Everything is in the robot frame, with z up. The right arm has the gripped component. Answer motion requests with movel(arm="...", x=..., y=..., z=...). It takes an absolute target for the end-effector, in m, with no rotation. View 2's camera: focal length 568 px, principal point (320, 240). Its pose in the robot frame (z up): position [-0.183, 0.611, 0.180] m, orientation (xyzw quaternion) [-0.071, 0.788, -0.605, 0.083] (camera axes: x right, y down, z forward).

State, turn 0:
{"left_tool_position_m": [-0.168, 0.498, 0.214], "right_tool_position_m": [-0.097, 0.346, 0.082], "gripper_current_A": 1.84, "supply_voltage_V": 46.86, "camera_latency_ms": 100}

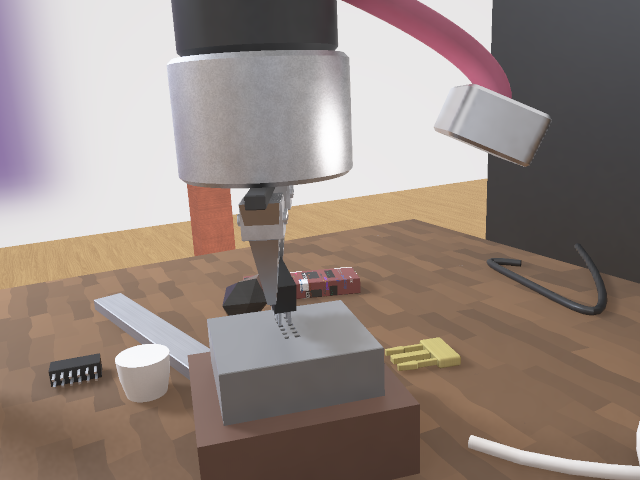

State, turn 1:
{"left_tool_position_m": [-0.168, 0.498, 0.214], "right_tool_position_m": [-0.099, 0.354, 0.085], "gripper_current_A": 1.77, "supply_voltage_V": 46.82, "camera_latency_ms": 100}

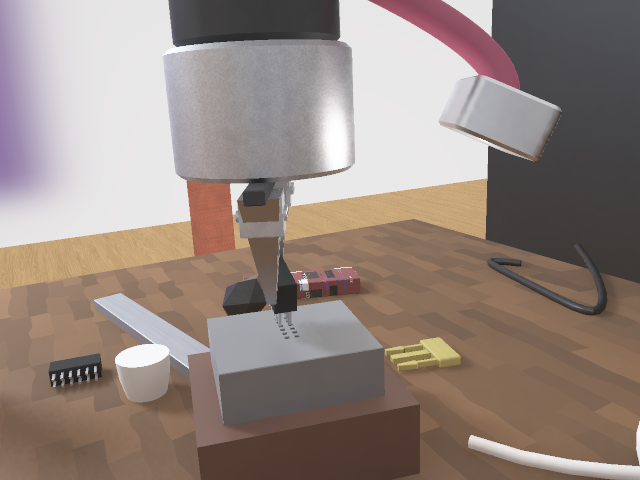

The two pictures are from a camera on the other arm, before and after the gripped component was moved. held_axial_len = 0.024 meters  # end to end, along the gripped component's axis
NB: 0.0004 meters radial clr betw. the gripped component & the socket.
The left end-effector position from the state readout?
[-0.168, 0.498, 0.214]
